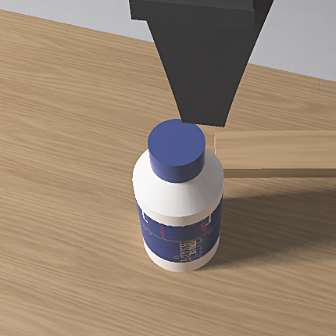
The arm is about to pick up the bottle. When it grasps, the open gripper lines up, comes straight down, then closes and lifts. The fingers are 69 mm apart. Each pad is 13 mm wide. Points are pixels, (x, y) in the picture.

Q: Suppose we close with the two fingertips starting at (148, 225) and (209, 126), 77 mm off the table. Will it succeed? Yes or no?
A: Yes
